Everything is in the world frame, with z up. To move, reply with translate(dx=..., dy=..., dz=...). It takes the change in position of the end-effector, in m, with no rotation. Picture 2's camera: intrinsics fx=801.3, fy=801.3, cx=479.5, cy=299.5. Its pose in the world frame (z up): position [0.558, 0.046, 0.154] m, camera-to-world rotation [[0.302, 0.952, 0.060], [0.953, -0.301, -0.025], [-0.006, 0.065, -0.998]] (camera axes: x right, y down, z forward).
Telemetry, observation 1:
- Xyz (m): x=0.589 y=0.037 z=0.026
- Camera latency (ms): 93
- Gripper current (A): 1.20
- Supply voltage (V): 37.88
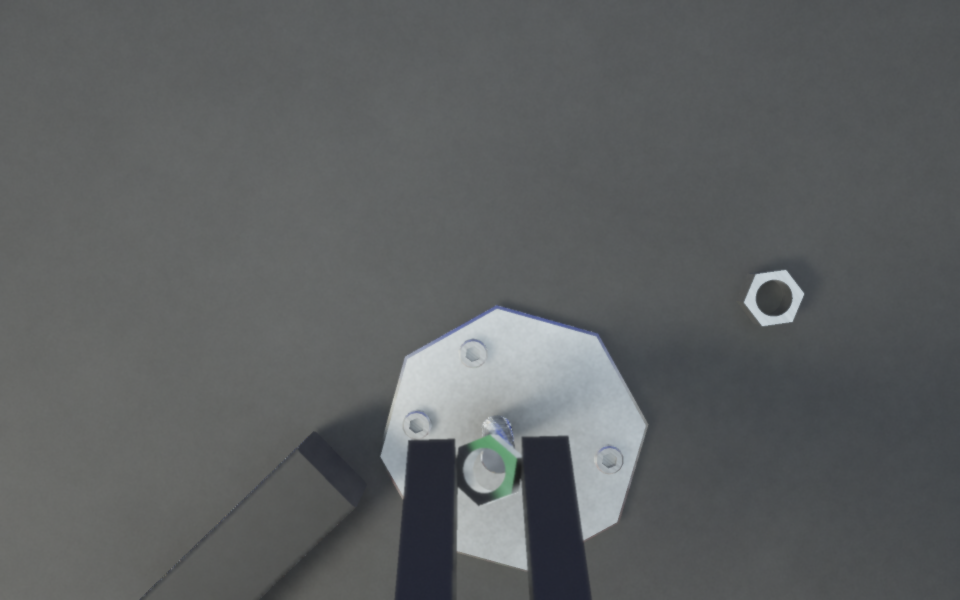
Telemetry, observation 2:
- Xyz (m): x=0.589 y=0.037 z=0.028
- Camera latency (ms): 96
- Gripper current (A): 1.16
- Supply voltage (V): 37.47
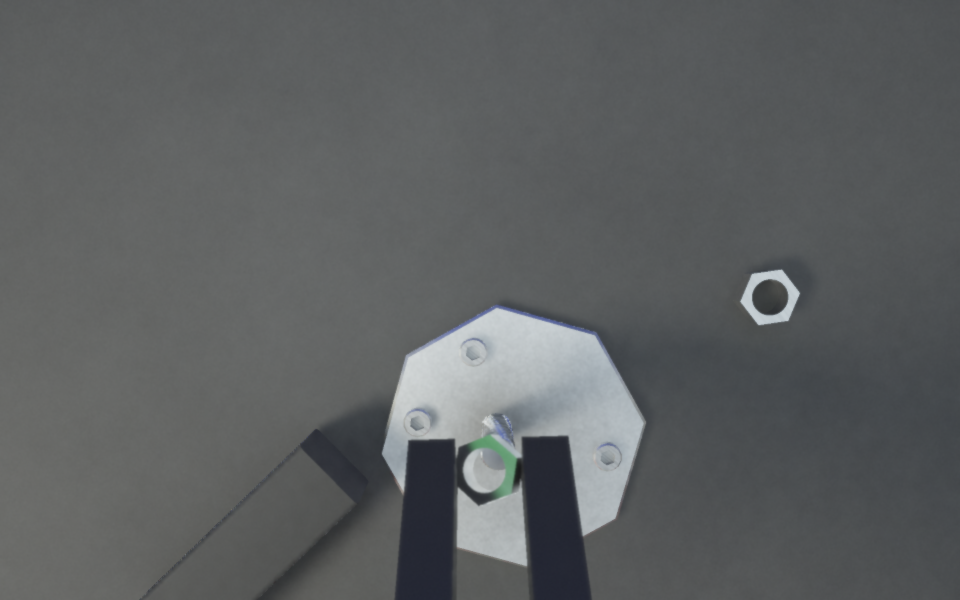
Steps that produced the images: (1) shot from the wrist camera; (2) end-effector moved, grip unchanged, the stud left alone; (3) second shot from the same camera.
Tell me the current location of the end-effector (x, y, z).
x=0.589 y=0.037 z=0.028
